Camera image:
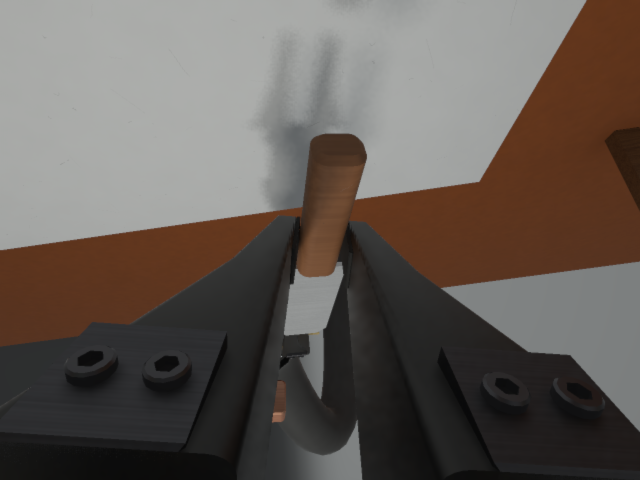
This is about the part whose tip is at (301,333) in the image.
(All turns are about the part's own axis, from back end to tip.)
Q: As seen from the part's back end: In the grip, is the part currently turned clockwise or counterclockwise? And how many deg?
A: counterclockwise, 11°
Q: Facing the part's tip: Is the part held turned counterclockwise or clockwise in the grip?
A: clockwise
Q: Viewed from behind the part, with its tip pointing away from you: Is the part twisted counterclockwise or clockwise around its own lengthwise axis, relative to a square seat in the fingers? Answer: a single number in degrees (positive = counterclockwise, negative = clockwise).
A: 11
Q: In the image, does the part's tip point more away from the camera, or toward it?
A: away
